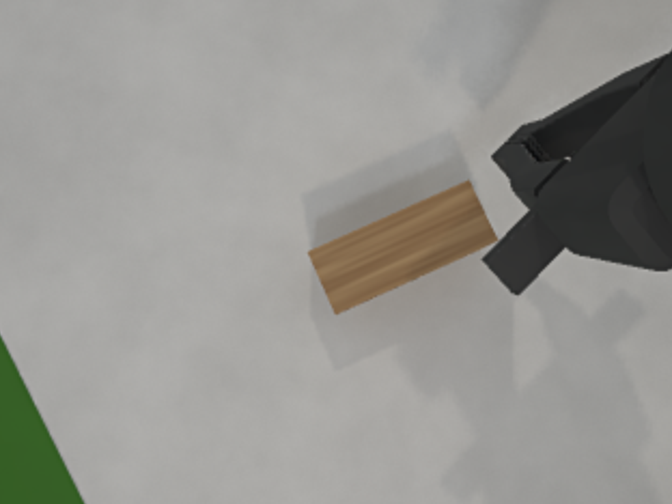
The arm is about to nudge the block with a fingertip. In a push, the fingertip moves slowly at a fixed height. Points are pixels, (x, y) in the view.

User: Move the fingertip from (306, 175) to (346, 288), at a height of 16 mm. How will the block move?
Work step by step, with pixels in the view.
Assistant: In the view, it goes mostly down.
The center of mass is at (399, 250).
The push's line passes left of the center of mass.
Pushing down, left of the center of mass, turns it counterclockwise.
Answer: It slides, and turns counterclockwise by about 45° (seen from above).
